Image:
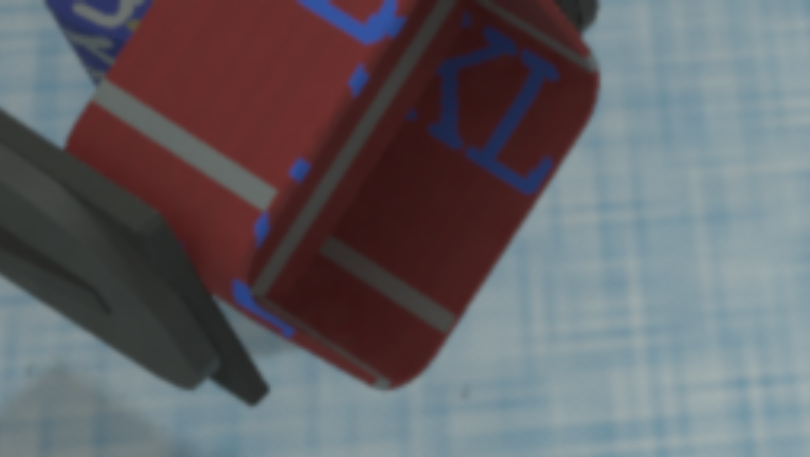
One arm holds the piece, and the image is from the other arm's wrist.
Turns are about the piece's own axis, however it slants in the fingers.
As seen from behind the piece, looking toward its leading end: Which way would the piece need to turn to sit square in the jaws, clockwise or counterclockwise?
Counterclockwise
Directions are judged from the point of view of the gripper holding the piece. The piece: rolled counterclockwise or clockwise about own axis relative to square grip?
Clockwise
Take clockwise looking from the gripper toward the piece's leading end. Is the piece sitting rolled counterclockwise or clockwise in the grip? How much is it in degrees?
21° clockwise
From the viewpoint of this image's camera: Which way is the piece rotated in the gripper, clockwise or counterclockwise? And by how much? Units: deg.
21° counterclockwise
